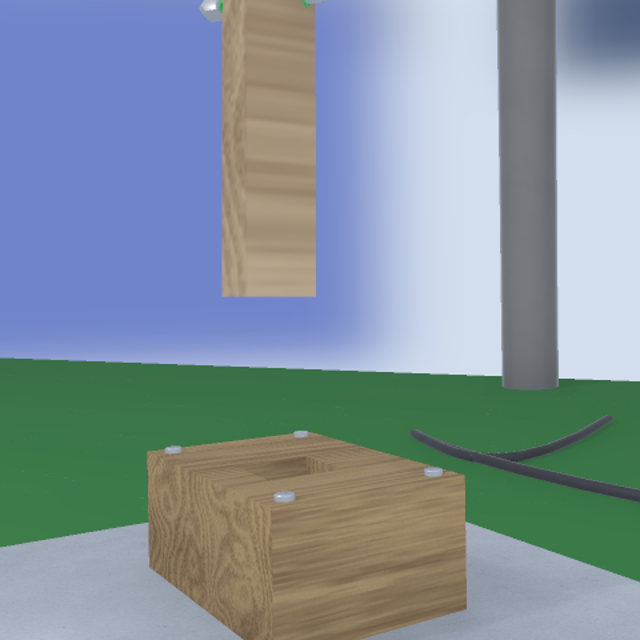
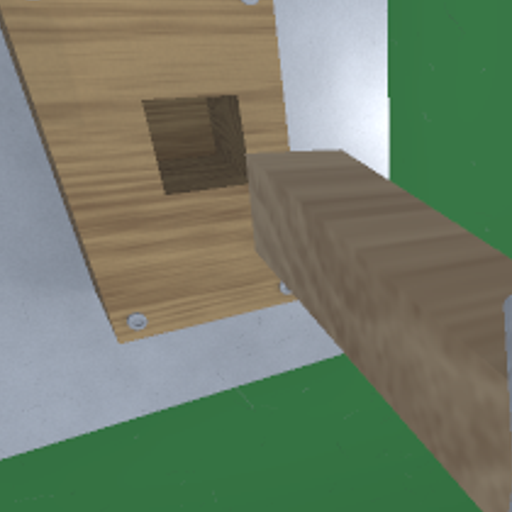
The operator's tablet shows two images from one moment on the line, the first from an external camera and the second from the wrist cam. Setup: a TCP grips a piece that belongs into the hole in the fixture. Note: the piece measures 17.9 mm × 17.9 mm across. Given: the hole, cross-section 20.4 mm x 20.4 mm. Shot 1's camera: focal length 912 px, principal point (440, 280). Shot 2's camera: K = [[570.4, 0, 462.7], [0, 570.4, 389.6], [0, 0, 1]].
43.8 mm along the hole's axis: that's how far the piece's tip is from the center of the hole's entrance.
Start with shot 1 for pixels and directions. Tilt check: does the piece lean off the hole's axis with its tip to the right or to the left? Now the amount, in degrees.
1° left
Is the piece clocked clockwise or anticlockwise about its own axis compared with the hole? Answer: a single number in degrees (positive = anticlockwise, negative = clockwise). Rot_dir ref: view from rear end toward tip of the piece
-3
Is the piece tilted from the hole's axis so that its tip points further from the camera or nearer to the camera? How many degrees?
1° nearer
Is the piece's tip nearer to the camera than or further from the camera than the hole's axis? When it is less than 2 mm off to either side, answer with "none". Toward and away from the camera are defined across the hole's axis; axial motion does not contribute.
nearer
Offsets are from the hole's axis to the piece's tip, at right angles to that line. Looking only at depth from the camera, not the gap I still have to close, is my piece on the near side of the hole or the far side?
It's on the near side.
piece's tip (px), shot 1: (268, 296)
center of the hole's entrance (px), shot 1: (288, 467)
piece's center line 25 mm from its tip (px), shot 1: (268, 197)
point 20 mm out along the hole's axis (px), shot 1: (287, 389)
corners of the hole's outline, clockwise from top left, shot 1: (234, 466), (306, 456), (343, 468), (269, 480)
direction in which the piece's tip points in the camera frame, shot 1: [0.00, 1.00, -0.02]
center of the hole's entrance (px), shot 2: (201, 145)
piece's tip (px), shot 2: (298, 200)
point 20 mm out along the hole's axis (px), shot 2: (229, 169)
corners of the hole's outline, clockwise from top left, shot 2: (141, 100), (237, 94), (251, 183), (165, 195)
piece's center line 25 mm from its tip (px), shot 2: (357, 251)
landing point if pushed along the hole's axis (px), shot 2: (222, 141)
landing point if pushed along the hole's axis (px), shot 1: (270, 470)
